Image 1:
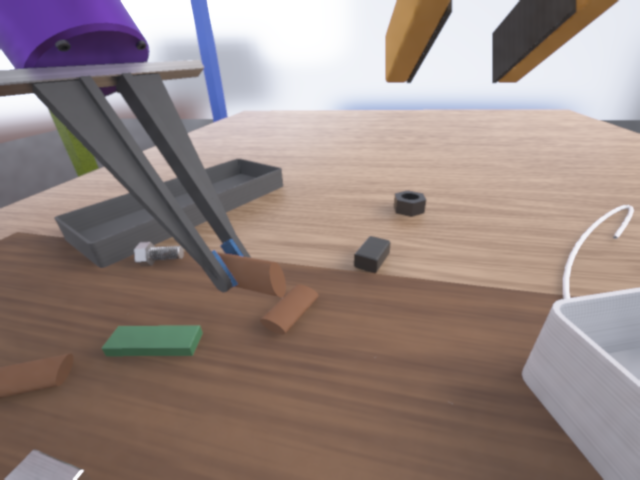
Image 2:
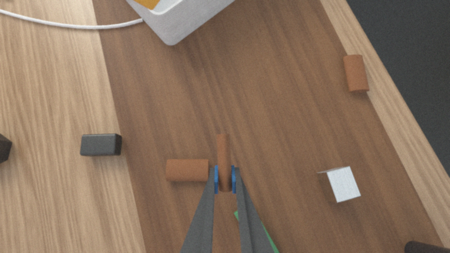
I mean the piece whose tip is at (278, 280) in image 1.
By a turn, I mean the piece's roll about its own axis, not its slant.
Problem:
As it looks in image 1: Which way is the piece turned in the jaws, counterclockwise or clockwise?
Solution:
counterclockwise
